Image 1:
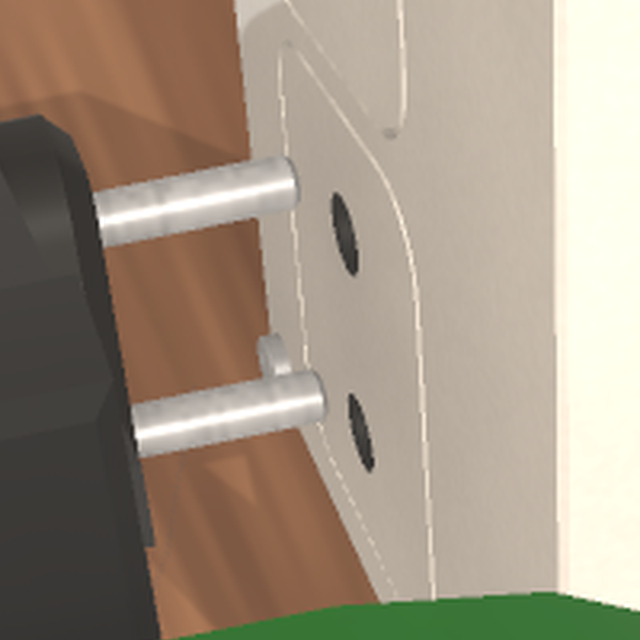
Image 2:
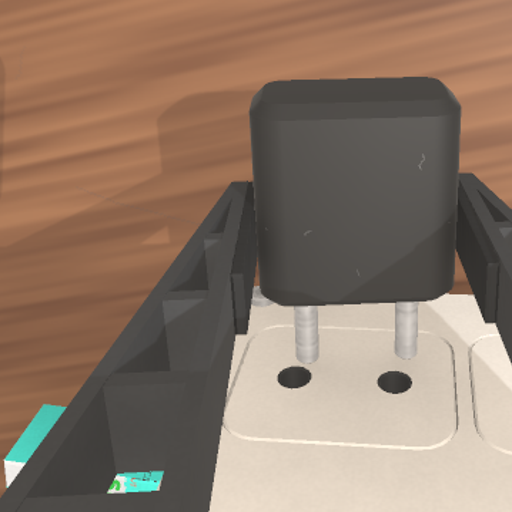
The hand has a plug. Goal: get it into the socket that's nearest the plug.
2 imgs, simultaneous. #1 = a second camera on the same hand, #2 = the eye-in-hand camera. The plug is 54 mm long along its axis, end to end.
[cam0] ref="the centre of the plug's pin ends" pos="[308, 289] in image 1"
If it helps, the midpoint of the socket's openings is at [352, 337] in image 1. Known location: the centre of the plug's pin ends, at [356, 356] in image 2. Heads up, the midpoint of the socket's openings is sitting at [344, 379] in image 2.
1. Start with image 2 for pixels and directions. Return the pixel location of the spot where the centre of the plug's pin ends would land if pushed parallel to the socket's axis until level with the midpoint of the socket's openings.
[357, 364]
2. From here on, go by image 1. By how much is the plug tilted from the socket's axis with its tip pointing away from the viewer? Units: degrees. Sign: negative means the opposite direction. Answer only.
0.2
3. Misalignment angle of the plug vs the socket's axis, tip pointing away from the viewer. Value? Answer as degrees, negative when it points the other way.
0.2
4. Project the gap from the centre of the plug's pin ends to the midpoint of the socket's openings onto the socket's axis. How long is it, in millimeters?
2.0 mm
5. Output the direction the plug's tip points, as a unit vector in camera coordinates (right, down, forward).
[0.98, -0.20, -0.01]
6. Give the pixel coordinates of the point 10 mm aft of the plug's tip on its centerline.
[186, 314]
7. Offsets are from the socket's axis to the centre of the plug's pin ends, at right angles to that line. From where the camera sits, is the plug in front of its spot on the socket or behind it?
behind
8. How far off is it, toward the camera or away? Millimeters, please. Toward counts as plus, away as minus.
-2.5 mm
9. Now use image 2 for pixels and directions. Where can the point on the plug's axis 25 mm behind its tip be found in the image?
[355, 240]
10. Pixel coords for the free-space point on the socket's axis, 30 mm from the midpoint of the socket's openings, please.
[341, 237]
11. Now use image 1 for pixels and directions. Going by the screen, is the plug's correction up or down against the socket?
The correction is down on the screen.
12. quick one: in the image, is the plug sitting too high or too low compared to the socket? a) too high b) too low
a
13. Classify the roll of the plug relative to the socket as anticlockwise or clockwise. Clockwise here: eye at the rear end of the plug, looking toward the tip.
anticlockwise
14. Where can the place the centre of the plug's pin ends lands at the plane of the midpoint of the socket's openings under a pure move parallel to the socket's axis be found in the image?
[333, 284]
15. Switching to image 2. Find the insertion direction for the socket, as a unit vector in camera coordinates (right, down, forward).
[0.01, 0.94, 0.33]
